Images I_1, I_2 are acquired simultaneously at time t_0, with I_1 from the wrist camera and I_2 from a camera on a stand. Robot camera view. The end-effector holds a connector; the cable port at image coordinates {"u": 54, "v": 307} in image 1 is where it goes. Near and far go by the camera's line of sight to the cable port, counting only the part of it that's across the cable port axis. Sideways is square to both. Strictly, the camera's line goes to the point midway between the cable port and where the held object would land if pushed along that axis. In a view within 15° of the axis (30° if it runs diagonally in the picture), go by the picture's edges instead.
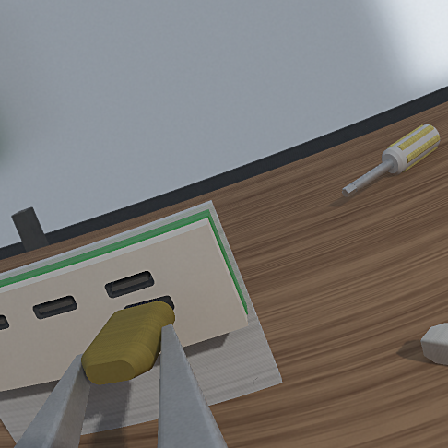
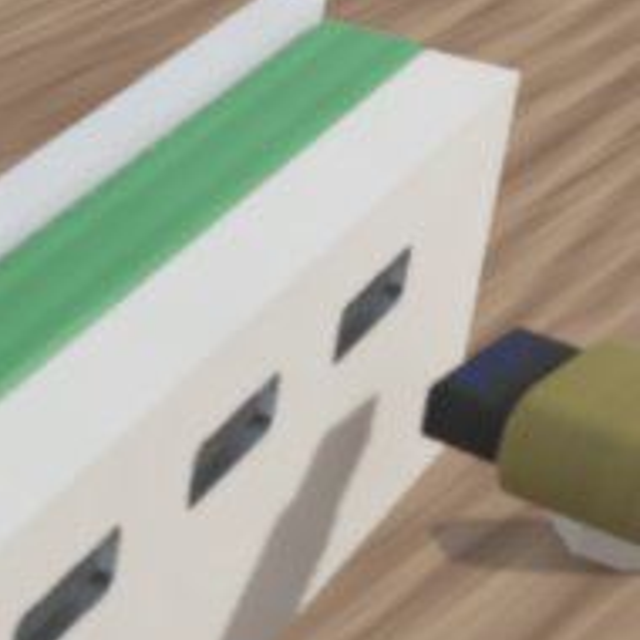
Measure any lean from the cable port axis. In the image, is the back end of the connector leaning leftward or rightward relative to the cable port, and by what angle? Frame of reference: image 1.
Leftward, 6°
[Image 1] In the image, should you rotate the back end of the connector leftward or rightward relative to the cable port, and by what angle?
Rightward, 6°
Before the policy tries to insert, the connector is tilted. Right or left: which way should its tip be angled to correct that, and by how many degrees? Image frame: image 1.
Left, 6 degrees
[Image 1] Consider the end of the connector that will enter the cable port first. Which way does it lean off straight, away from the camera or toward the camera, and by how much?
Toward the camera, 6°
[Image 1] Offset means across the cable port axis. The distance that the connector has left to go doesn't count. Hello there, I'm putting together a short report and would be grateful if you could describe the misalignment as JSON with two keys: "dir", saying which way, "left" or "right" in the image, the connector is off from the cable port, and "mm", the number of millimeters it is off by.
{"dir": "right", "mm": 30.3}
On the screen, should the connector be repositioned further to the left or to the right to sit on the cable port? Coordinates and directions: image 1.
It should be repositioned further to the left.
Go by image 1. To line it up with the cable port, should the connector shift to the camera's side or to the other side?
the other side
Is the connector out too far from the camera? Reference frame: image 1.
No
